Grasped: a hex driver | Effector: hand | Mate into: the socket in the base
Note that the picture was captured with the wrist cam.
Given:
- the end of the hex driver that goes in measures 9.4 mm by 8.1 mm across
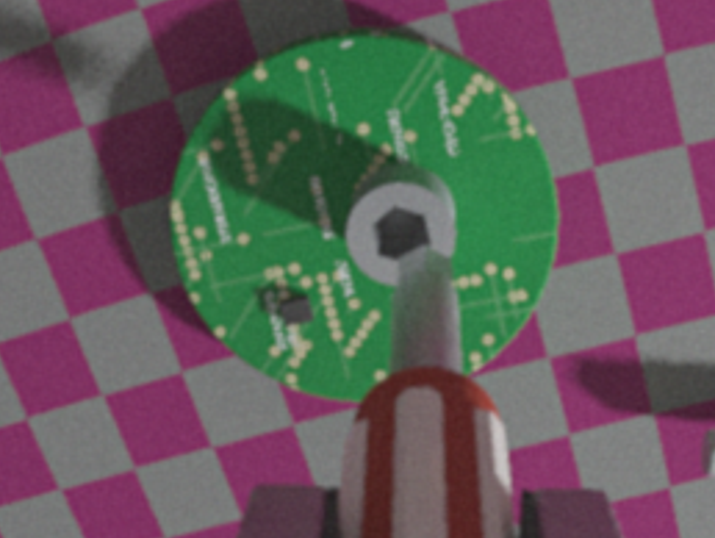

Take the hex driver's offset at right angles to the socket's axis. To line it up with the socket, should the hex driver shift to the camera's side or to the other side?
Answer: the camera's side

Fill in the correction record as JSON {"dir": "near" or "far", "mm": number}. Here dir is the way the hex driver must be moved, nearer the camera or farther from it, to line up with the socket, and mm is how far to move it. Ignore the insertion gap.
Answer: {"dir": "near", "mm": 2.7}

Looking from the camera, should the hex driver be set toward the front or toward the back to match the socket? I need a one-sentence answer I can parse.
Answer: It should be set toward the front.

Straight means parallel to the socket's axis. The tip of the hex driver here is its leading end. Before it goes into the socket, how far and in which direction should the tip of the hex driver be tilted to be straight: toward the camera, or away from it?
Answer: 4° away from the camera

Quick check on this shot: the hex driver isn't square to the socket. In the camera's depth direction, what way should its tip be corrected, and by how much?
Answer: Away from the camera, 4°

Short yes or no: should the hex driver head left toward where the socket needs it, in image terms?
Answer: Yes

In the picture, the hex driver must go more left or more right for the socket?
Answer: More left

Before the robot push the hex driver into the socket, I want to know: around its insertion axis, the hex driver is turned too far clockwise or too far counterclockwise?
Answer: Too far clockwise

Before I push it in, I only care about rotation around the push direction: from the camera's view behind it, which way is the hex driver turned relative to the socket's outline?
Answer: Clockwise

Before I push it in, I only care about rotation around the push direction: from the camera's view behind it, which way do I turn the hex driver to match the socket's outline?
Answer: Counterclockwise
